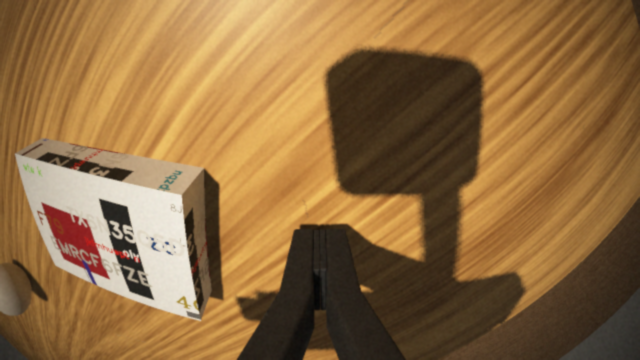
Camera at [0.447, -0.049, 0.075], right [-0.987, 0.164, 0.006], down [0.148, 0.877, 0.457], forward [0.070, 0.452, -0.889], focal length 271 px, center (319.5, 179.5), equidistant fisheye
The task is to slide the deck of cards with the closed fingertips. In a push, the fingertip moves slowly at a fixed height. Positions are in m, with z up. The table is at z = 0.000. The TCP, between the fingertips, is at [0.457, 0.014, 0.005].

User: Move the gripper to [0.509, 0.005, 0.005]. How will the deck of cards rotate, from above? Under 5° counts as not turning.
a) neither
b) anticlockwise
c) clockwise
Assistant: a
